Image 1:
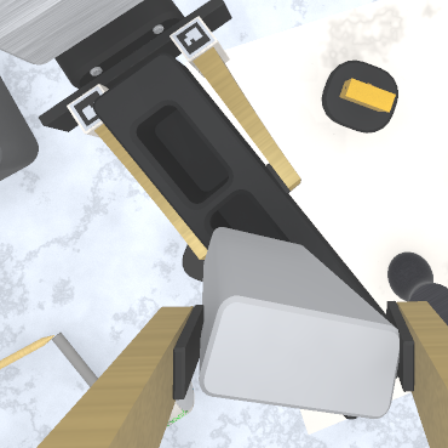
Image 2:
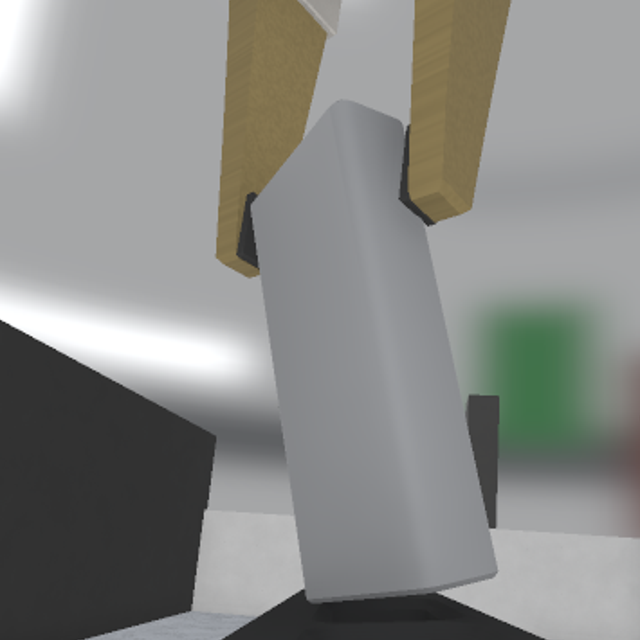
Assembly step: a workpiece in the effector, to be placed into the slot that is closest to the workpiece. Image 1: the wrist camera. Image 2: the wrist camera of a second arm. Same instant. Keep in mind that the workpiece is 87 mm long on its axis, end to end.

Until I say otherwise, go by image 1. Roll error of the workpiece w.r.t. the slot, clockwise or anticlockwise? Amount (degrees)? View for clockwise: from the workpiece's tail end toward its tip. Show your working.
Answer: Across its tip, its midline runs from (210, 247) to (300, 267)
Matched to the slot, that would run from (227, 221) to (285, 293)
So it's rolled about 35° anticlockwise
=> 35 deg anticlockwise
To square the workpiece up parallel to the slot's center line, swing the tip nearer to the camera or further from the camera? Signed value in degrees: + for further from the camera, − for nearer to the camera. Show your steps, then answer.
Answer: Tip at (256, 257)
50 mm back along its center line: (276, 297)
If it were straight, that would be at (255, 318)
The difference has a component of 18.1 px nearer to the camera
At about 3.79 px/mm, that's 18.1 / 3.79 = 4.8 mm
Its tail end leans asin(4.8 / 50) = 6° that way, so its tip points further from the camera
=> -6
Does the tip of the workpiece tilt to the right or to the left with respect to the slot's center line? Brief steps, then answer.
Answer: Tip at (256, 257)
50 mm back along its center line: (276, 297)
If it were straight, that would be at (255, 318)
The difference has a component of 21.2 px to the right
At about 3.66 px/mm, that's 21.2 / 3.66 = 5.8 mm
Its tail end leans asin(5.8 / 50) = 7° that way, so its tip points to the left
=> Left
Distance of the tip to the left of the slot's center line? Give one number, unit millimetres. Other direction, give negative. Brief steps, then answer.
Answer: Tip at (256, 257), slot at (255, 244)
Gap along the axis ≈ 2.5 mm
Pushed straight in, it lands at (256, 255)
Its miss has a component of 1.5 px to the right
Scale that way ≈ 2.52 px/mm
Offset = 1.5 / 2.52 = 0.6 mm
=> -0.6
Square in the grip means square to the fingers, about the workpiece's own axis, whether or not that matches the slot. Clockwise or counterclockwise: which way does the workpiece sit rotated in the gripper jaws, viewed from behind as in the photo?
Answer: Clockwise
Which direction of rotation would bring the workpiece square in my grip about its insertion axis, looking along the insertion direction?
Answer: Counterclockwise
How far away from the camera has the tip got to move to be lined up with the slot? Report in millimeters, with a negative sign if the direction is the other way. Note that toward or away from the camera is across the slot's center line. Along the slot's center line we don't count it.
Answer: -4.5
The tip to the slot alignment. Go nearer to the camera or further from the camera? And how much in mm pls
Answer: 4.5 mm nearer
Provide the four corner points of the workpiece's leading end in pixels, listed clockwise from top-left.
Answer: (216, 227), (304, 247), (295, 287), (204, 268)
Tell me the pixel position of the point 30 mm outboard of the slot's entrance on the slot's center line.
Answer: (254, 271)
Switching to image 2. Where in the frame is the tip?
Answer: (395, 591)
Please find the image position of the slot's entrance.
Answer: (383, 608)
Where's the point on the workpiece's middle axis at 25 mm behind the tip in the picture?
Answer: (371, 455)
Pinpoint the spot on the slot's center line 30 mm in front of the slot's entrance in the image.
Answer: (379, 436)
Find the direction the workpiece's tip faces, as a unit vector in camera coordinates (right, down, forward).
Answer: [0.17, 0.96, -0.22]
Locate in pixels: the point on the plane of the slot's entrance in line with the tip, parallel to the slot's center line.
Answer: (395, 606)
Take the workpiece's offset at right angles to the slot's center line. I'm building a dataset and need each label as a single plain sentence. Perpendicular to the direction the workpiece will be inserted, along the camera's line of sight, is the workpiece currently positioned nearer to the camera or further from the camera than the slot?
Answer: It is positioned further from the camera.
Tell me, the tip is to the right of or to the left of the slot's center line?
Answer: Right
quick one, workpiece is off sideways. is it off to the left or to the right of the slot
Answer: to the right
